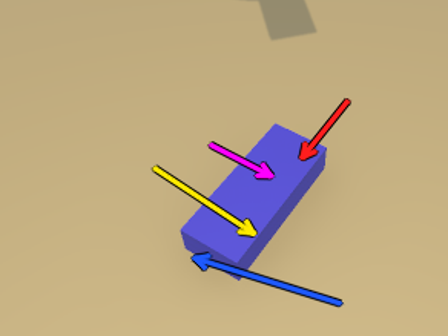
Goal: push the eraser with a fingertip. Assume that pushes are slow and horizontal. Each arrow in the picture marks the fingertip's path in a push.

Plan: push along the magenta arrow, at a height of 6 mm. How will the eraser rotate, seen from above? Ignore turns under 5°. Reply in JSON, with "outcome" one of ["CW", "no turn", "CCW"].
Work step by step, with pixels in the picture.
The push goes from (211, 145) to (270, 175).
In the picture, it goes mostly right.
The center of mass is at (258, 196).
The push's line passes above the center of mass.
Pushing right, above the center of mass, turns it clockwise.
Answer: {"outcome": "CW"}
